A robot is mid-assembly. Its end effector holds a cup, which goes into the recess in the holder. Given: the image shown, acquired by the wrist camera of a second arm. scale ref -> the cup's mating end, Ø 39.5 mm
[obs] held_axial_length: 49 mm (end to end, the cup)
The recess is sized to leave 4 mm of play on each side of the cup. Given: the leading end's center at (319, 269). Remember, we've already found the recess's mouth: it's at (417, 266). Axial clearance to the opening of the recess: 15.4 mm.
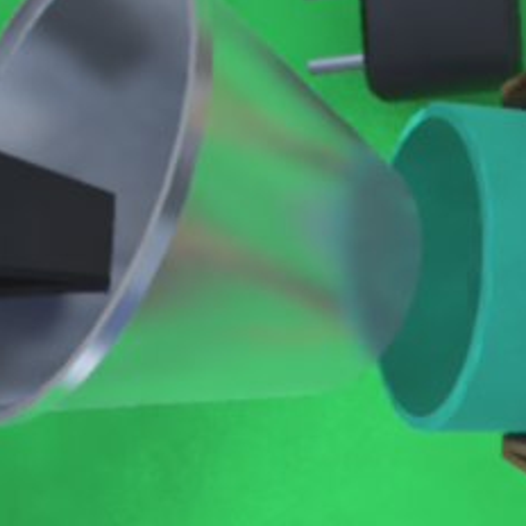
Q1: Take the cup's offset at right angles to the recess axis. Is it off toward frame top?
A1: No

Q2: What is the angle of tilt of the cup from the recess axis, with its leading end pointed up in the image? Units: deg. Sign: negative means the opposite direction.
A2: -13

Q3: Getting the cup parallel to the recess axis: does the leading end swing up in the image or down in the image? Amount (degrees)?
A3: up, 13°

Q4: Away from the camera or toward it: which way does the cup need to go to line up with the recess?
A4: toward

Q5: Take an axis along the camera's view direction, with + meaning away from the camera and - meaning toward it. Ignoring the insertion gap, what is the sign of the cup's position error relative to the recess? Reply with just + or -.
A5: +

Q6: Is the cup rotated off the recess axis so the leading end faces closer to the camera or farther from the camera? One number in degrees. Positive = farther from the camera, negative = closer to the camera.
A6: 31
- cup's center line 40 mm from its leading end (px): (98, 187)
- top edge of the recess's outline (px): (424, 118)
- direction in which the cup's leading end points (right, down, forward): [0.68, 0.25, 0.69]
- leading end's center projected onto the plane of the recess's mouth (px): (411, 274)
